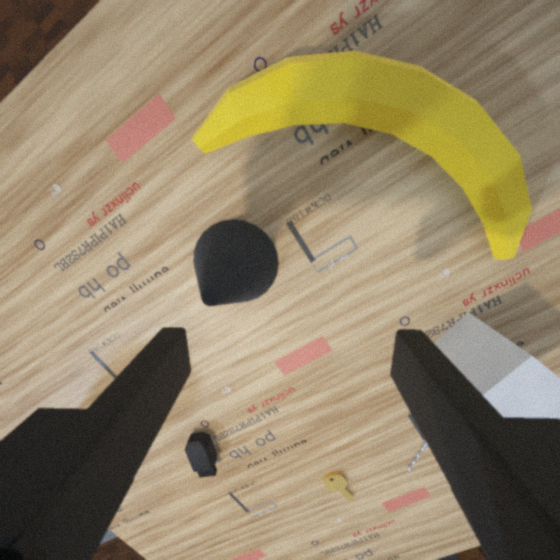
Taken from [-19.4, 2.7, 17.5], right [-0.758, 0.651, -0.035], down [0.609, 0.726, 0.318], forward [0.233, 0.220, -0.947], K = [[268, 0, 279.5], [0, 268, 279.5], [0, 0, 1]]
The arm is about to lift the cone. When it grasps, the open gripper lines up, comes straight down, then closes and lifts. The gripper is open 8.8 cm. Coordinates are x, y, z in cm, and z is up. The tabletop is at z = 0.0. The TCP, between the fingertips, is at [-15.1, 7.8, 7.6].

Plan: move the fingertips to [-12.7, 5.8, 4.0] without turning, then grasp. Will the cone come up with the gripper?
No.
